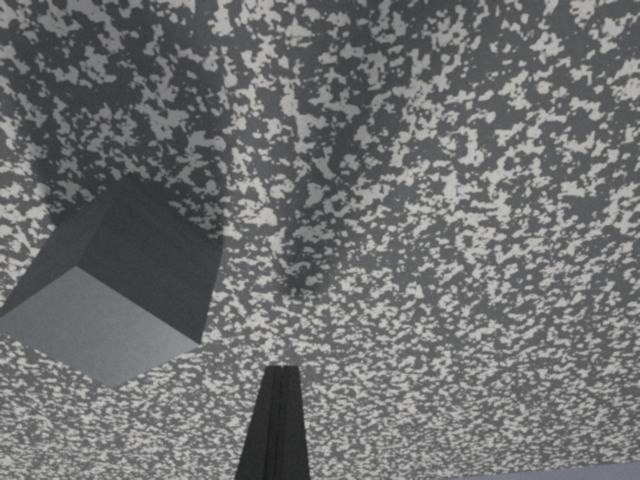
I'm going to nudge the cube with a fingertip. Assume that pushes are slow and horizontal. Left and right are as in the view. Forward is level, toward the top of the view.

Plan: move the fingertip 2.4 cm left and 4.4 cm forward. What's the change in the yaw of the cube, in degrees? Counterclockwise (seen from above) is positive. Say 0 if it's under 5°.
44
